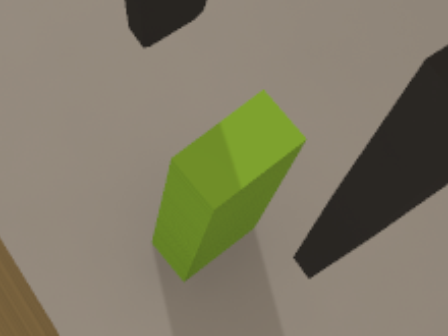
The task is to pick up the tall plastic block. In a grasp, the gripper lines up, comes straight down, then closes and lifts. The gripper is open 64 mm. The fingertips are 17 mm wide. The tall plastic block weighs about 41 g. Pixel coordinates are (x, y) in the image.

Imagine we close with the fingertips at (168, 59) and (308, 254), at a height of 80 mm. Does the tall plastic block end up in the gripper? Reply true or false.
true
